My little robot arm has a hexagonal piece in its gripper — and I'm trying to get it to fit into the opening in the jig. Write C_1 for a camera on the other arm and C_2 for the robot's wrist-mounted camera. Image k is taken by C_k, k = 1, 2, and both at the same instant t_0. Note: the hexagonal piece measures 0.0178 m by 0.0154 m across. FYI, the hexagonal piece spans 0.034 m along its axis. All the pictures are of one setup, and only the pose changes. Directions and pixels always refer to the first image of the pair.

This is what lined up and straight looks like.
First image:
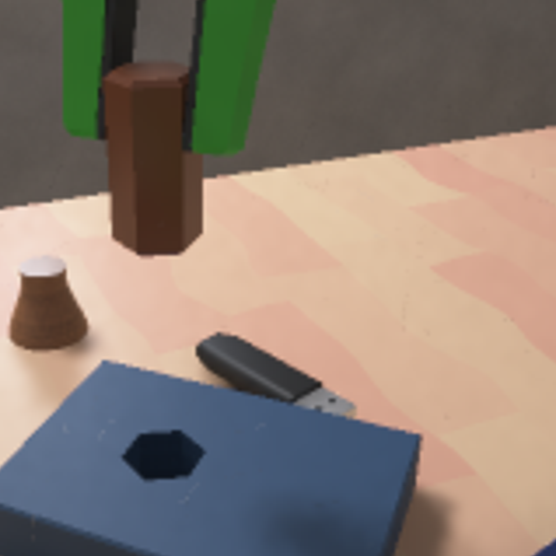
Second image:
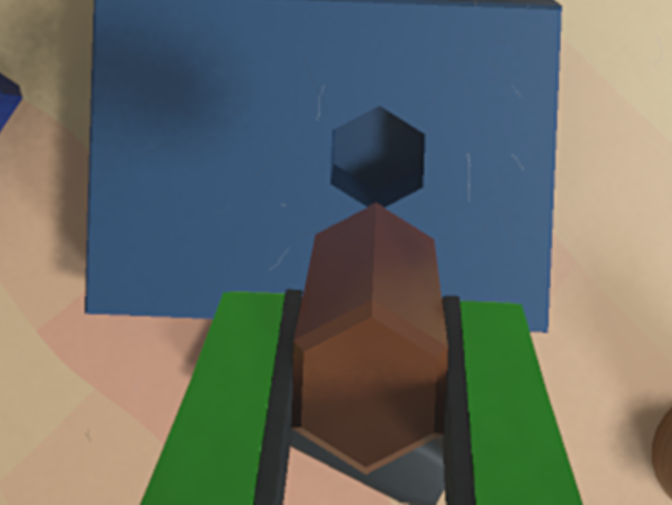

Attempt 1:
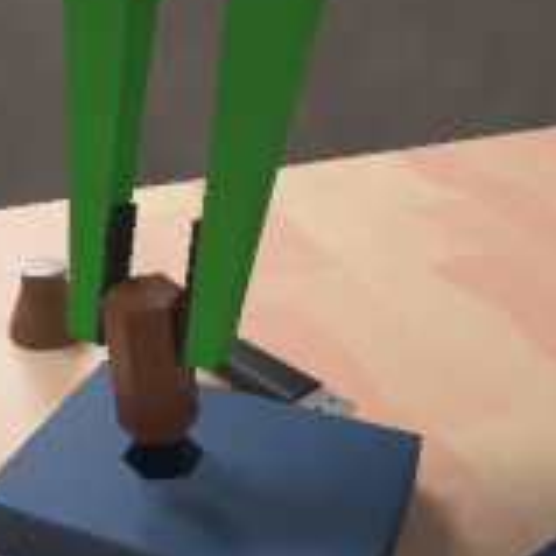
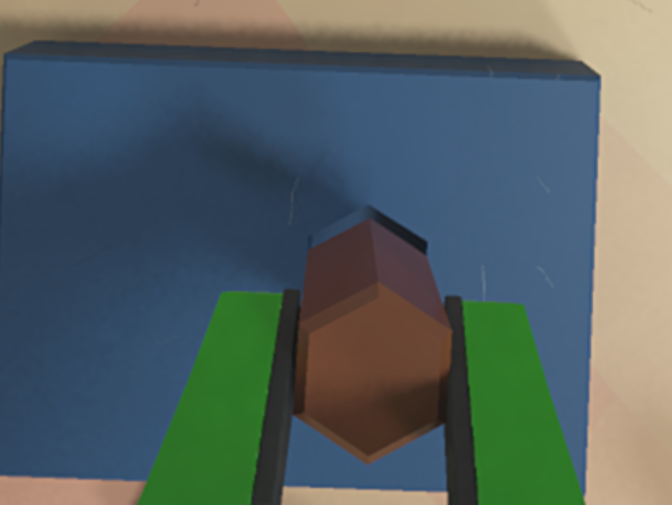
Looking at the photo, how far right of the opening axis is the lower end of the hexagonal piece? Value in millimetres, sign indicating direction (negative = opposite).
-0.7
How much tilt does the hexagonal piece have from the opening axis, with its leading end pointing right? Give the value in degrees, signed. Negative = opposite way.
4
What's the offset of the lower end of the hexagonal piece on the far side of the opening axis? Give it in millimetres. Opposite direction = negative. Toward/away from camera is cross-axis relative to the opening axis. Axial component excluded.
-1.7
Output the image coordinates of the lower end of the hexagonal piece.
(159, 422)
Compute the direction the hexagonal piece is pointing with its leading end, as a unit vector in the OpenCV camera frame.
[0.08, 0.85, 0.52]

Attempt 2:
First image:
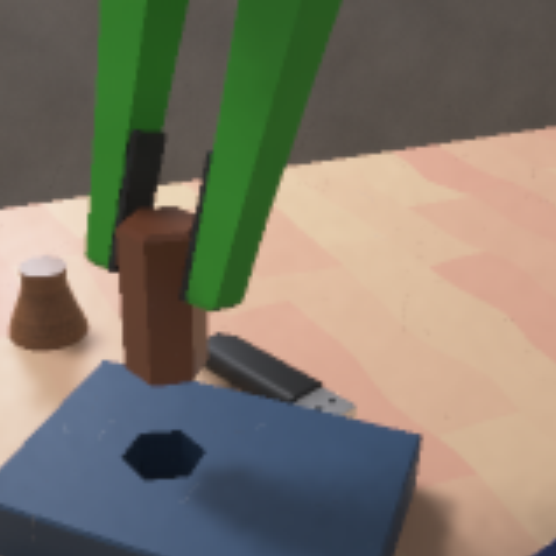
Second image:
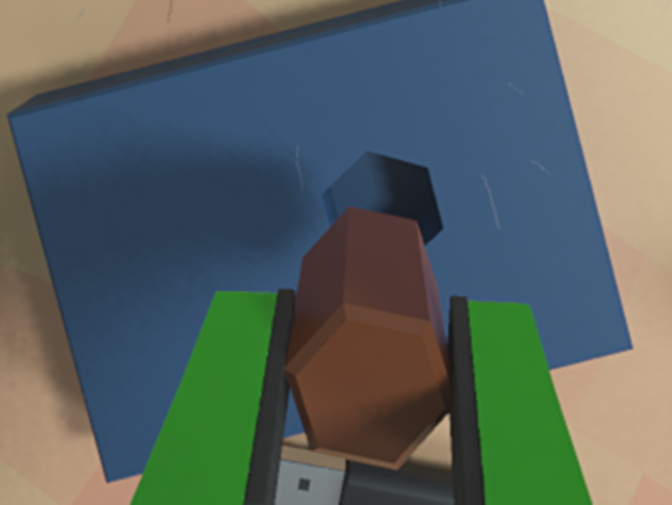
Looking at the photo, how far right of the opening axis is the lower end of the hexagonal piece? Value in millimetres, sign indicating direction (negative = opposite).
1.2
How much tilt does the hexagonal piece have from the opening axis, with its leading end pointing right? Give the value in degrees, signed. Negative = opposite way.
1
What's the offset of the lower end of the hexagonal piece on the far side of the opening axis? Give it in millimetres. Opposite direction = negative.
-1.2
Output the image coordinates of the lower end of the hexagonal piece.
(166, 367)
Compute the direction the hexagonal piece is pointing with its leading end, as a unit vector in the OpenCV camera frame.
[0.03, 0.89, 0.46]

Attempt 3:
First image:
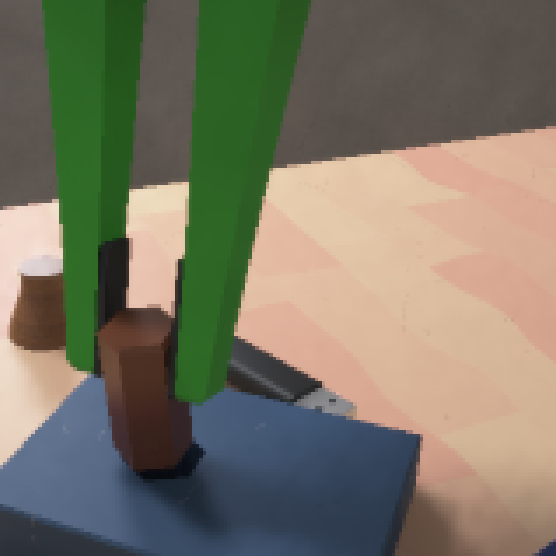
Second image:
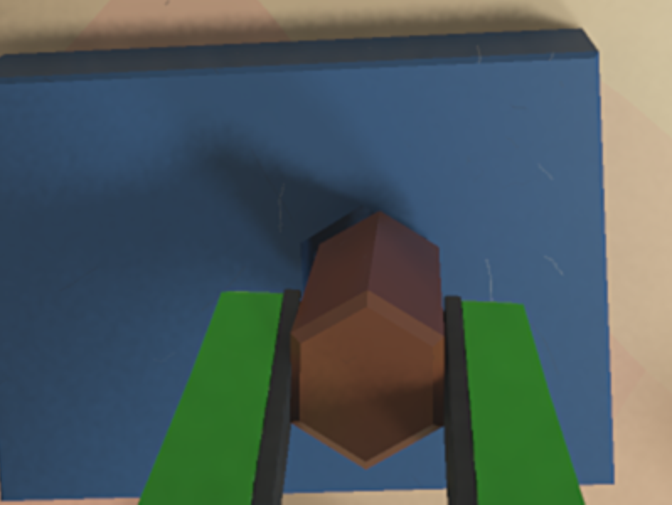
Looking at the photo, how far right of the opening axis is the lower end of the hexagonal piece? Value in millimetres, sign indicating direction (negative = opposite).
-2.1
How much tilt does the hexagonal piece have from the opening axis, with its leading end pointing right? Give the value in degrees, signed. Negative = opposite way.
3
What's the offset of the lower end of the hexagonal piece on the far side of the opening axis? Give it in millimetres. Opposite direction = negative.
0.3
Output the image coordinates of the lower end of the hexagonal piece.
(153, 446)
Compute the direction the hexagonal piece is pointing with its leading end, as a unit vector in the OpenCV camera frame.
[0.07, 0.83, 0.56]

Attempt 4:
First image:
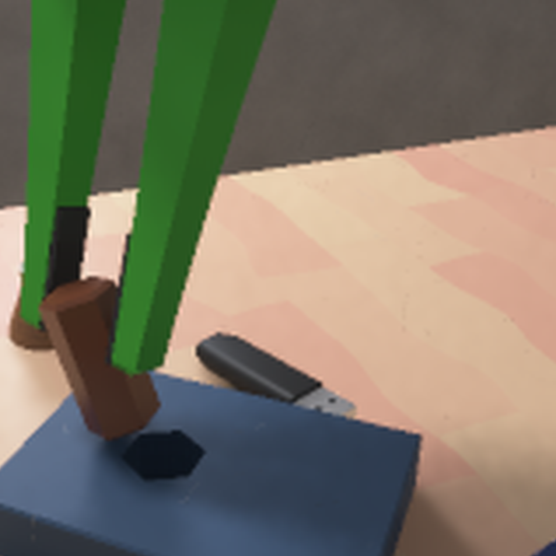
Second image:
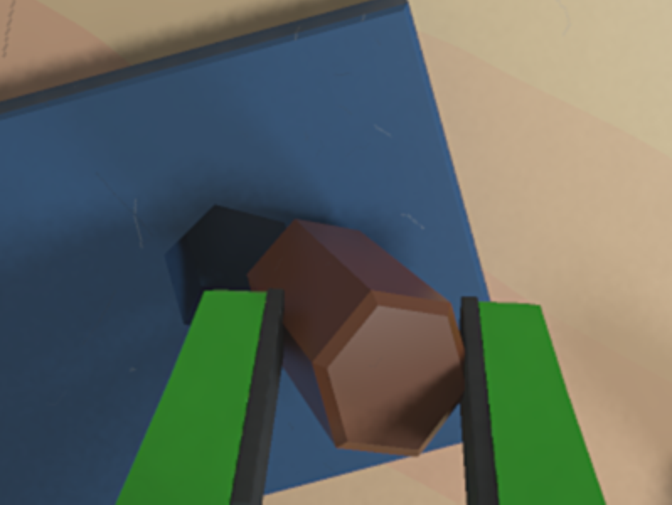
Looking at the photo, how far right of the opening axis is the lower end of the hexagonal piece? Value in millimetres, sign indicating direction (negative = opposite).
-8.1
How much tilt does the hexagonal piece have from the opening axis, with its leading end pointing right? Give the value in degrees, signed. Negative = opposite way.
17
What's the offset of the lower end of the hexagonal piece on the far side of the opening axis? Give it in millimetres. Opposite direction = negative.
6.9
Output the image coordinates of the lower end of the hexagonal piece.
(126, 422)
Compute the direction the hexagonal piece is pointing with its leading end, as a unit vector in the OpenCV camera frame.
[0.32, 0.90, 0.30]

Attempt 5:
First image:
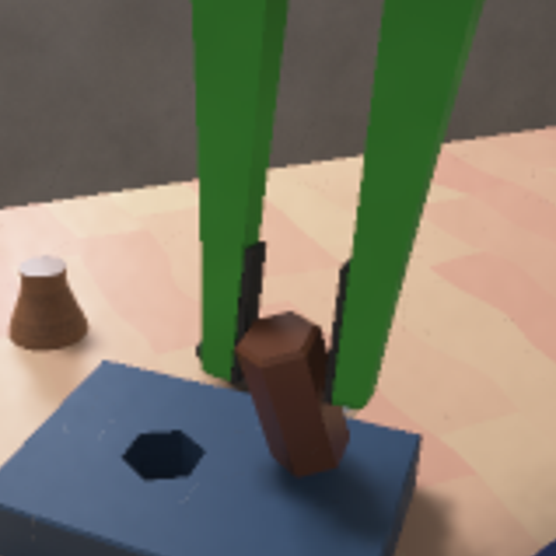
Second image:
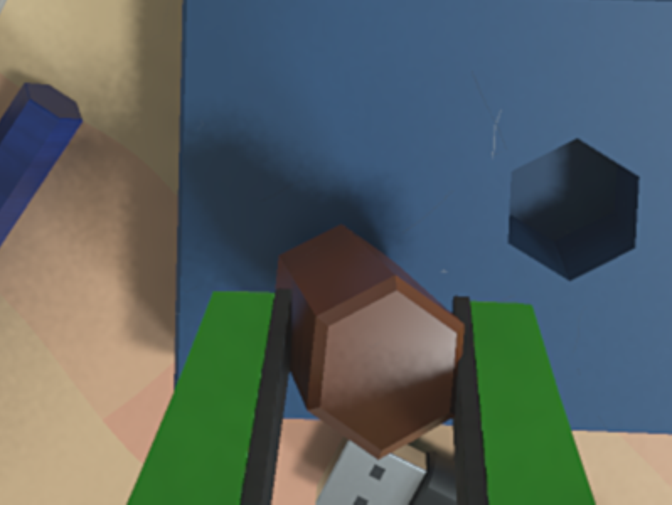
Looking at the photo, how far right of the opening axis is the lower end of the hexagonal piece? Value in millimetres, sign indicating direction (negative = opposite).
33.0
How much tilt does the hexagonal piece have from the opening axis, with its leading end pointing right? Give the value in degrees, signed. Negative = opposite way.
16
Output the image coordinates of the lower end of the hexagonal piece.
(312, 450)
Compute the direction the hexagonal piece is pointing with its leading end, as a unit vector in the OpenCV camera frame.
[0.29, 0.80, 0.53]
